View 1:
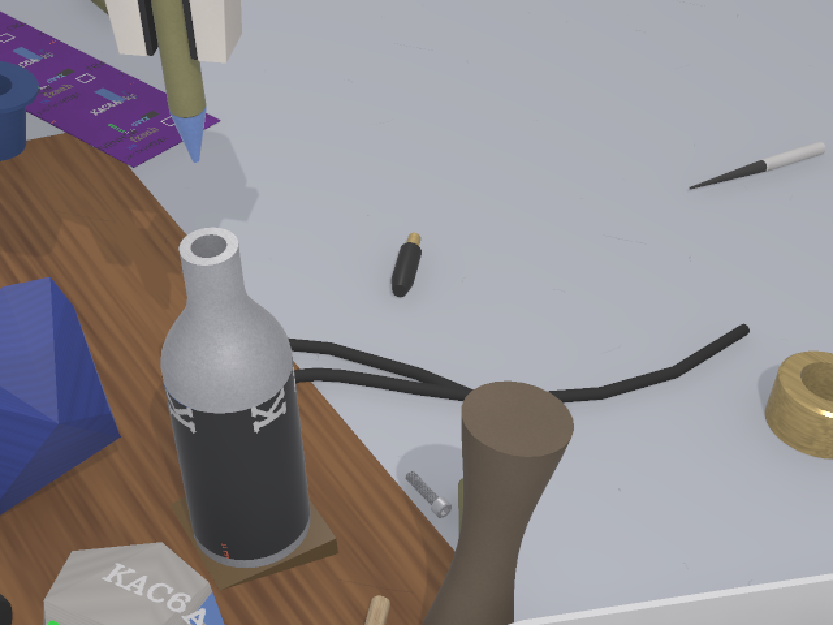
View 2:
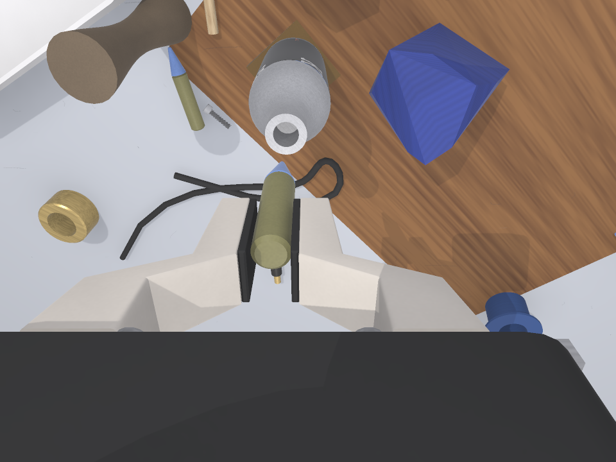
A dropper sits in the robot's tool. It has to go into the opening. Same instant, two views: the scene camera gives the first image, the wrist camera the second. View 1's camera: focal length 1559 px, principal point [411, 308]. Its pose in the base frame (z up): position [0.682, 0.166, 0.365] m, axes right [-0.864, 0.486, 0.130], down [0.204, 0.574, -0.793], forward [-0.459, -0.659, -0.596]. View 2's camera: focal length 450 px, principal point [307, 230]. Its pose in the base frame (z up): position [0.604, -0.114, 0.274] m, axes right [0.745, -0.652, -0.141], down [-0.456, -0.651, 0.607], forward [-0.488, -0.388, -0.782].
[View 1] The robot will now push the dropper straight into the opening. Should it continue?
Yes. It's lined up and straight, so guide it straight in.
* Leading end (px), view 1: [195, 160]
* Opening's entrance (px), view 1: [208, 246]
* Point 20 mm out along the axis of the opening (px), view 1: [199, 188]
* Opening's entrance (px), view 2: [286, 134]
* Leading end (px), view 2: [282, 164]
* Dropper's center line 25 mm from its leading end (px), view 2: [277, 198]
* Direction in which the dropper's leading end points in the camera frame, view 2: [0.00, -0.51, 0.86]
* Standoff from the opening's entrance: 29.1 mm
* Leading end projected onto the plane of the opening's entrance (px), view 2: [285, 134]
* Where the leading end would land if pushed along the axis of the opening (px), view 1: [209, 245]
